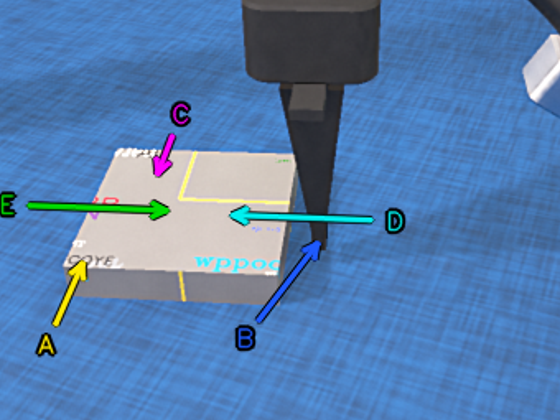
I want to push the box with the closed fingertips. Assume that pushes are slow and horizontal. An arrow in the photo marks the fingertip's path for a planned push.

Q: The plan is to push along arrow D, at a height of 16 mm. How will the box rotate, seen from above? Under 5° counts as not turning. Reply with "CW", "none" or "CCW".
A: none
